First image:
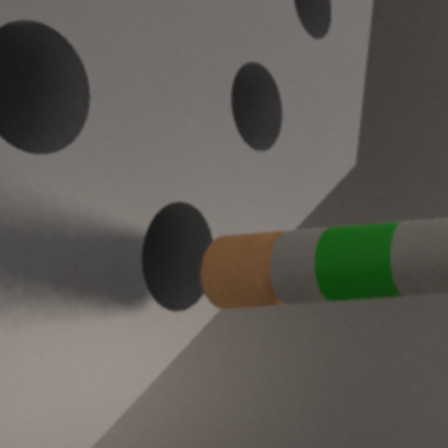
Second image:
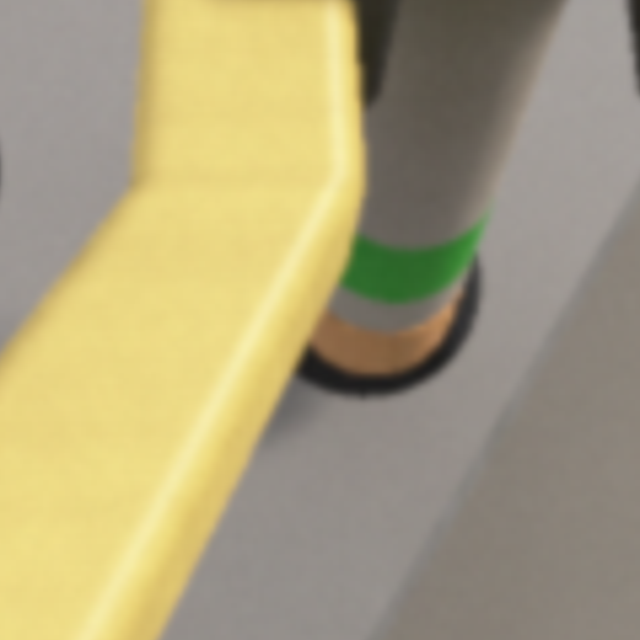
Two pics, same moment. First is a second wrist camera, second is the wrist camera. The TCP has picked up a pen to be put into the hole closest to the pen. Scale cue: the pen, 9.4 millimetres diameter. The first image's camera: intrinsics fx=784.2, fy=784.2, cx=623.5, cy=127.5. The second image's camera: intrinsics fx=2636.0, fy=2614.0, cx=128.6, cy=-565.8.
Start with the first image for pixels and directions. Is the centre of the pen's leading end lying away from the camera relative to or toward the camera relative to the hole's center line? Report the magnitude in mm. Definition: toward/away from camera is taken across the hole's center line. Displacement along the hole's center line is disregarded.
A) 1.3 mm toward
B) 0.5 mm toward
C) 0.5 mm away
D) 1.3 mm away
A

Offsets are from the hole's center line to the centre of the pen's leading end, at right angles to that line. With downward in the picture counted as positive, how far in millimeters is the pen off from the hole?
+2.5 mm
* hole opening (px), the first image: [180, 256]
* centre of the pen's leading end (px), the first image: [217, 272]
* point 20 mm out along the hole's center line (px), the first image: [324, 245]
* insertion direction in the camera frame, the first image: [-0.99, 0.09, 0.10]
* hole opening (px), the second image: [360, 274]
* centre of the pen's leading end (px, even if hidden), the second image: [369, 294]
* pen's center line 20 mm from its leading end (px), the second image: [398, 187]
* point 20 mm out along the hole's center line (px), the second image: [386, 170]
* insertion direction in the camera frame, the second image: [0.00, 0.55, 0.83]
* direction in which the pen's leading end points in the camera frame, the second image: [0.00, 0.55, 0.83]
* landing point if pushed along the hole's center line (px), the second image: [362, 322]
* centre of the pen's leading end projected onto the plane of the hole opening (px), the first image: [173, 275]
